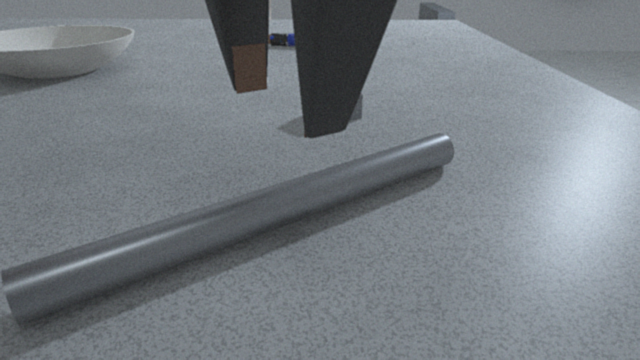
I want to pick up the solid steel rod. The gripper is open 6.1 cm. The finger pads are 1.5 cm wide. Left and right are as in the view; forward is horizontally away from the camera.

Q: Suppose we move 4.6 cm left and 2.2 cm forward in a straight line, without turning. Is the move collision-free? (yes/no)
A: yes
